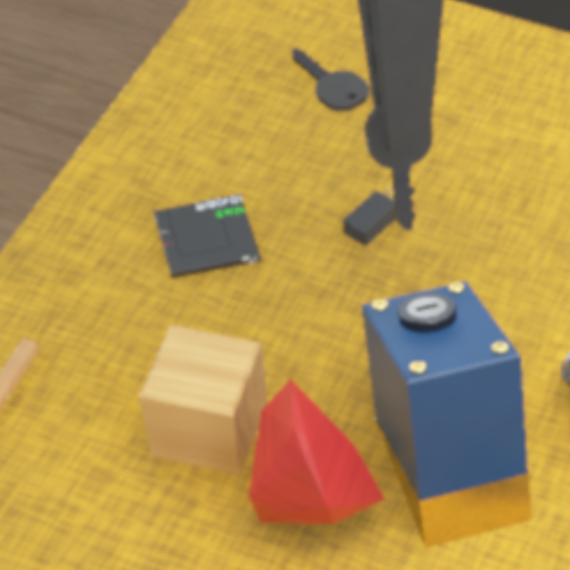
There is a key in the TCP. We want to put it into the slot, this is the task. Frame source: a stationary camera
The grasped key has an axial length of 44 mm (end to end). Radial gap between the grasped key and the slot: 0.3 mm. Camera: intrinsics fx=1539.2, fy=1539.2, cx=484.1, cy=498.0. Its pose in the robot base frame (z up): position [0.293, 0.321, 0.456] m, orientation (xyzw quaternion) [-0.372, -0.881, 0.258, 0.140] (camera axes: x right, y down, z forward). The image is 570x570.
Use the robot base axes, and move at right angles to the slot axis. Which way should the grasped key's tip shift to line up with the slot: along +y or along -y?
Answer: +y

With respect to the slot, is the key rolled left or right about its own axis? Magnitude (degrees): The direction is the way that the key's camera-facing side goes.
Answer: Can't tell exactly from this view: somewhere between 9.0° left and 39.0° right. I'd look again from closer, or from another side.

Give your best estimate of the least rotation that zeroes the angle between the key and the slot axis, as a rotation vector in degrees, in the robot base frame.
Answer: [0, 0, 0]

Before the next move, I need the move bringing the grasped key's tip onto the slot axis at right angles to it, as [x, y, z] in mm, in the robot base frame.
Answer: [-2.9, 1.7, 0.1]

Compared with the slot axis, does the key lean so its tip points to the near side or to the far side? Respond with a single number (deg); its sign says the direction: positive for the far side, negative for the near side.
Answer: 0.0

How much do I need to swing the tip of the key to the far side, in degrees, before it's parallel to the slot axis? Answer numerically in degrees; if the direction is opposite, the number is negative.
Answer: 0.0

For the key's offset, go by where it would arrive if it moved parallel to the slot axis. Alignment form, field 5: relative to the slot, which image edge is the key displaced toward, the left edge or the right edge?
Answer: Left edge

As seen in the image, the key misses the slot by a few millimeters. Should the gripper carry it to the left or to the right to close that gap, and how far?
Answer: To the right, 3.3 mm

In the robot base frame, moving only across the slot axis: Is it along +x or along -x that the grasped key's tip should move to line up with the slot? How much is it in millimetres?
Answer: -x, 2.9 mm
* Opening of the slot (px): x=426, y=307
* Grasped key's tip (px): x=408, y=228
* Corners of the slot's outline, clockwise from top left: x=414, y=307, x=436, y=302, x=439, y=306, x=417, y=311
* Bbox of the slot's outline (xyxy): [414, 302, 439, 311]
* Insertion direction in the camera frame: [0.06, 0.80, 0.60]
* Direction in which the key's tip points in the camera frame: [0.06, 0.80, 0.60]
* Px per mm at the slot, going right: 2.9
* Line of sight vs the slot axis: 60.6°
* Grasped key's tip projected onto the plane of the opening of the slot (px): x=417, y=309
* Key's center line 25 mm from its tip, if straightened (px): x=401, y=158
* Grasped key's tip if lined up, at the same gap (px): x=418, y=226
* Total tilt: 0.0°
